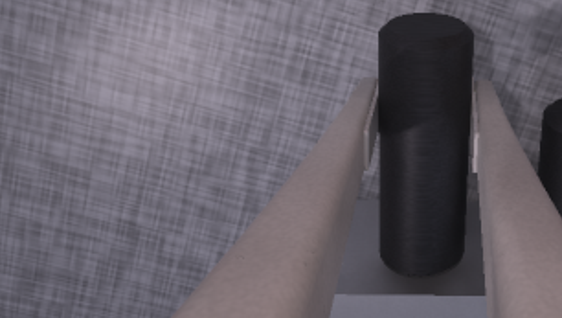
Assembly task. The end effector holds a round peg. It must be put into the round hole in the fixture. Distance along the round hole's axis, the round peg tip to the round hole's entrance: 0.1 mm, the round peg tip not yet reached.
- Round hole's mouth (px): (422, 247)
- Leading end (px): (422, 251)
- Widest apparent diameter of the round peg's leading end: 68 px
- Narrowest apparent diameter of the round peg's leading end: 47 px
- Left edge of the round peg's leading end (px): (387, 251)
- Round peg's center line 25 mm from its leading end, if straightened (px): (423, 165)
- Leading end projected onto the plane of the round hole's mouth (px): (422, 251)
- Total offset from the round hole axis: 2 mm
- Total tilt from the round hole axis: 0°
